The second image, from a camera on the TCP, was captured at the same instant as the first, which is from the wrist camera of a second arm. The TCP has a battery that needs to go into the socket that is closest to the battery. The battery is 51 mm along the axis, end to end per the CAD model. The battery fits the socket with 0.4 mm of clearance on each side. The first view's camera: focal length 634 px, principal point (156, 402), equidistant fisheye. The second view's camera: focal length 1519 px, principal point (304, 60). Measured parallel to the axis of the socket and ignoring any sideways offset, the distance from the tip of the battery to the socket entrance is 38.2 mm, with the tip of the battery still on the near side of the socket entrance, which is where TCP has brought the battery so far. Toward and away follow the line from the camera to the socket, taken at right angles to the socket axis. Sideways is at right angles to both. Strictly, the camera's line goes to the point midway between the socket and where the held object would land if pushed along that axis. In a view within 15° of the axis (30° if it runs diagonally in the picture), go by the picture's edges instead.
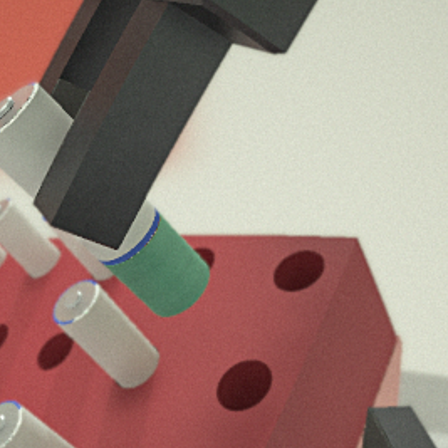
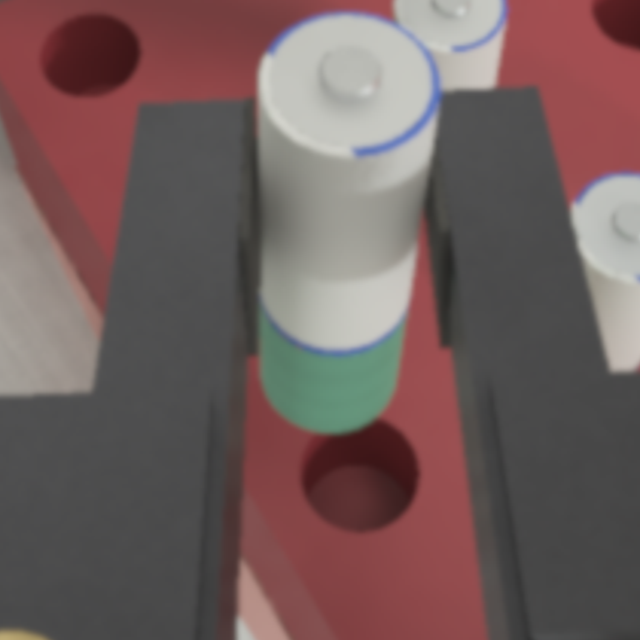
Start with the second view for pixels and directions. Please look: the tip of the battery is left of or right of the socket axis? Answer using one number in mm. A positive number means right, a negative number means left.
-4
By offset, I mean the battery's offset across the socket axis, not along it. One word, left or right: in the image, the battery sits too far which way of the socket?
left
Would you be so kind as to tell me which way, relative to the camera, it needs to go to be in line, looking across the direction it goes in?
Away from the camera
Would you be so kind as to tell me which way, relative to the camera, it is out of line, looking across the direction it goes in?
Toward the camera
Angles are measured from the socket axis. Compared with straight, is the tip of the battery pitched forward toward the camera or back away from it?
The tip is pitched forward toward the camera.
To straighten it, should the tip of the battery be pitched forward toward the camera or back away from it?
The tip should be pitched back away from the camera.
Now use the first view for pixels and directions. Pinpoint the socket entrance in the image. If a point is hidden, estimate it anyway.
(243, 385)
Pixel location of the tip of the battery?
(180, 288)
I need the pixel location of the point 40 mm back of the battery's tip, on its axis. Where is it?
(44, 151)
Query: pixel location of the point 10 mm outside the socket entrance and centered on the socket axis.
(226, 362)
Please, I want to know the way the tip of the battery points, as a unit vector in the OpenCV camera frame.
[0.59, 0.48, 0.65]
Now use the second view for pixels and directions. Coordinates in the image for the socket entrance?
(359, 472)
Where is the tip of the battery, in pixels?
(328, 370)
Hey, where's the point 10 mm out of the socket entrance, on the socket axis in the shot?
(361, 445)
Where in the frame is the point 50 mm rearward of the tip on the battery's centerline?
(350, 78)
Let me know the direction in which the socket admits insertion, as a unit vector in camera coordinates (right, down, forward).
[0.02, 0.55, 0.84]
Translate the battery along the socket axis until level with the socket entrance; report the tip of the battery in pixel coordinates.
(329, 484)
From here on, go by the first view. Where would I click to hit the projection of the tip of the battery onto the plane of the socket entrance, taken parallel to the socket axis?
(256, 389)
